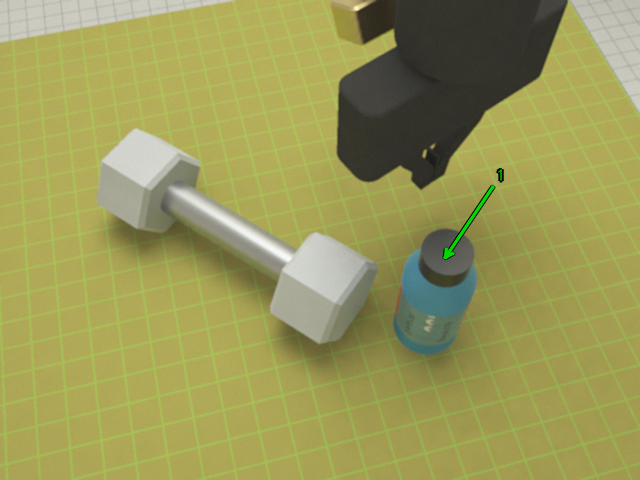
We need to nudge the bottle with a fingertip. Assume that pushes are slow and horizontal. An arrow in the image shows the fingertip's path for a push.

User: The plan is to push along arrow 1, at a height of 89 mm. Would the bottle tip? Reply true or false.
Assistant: true
